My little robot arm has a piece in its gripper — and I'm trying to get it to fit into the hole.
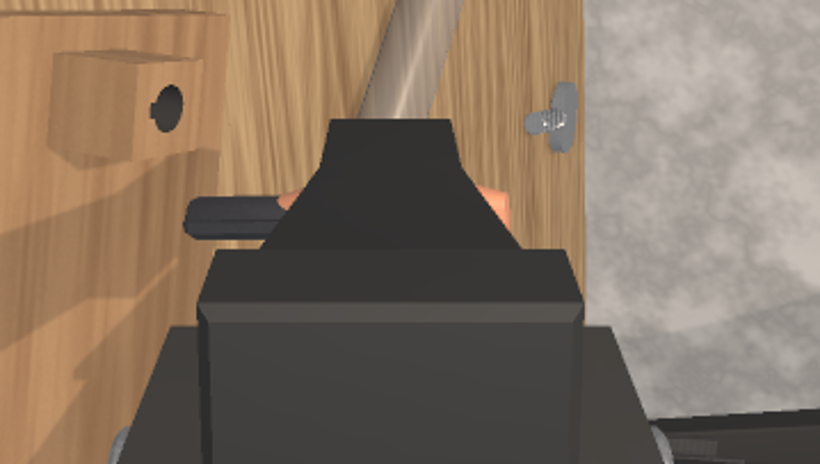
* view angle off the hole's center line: 54°
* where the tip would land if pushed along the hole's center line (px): (173, 214)
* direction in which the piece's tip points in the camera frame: [-0.97, 0.06, 0.24]
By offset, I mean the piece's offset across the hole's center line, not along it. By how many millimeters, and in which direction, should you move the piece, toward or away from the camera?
7 mm toward the camera
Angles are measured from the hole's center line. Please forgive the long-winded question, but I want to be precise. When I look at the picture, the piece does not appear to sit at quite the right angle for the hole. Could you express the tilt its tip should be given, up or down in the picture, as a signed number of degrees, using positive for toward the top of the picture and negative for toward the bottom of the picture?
+11°
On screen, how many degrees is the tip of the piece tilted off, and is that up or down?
11°, down
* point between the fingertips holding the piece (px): (390, 205)
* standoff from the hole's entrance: 4 mm
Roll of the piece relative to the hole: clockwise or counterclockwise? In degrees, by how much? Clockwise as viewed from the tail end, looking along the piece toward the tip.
10° counterclockwise
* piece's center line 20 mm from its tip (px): (315, 216)
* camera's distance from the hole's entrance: 18.3 cm
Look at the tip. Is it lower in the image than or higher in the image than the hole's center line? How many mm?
16 mm lower
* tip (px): (193, 218)
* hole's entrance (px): (168, 108)
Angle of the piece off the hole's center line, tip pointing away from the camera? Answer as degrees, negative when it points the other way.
-9
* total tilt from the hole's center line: 14°
